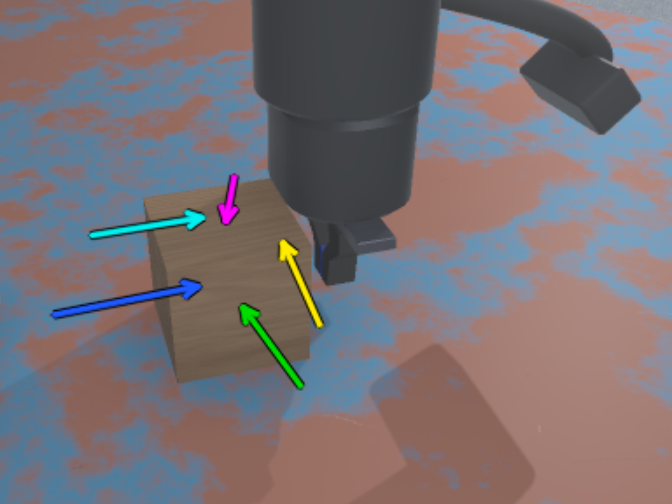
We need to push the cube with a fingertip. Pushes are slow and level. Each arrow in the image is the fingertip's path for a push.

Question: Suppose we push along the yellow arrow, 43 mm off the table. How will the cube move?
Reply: It slides, and turns counterclockwise by about 40° (seen from above).
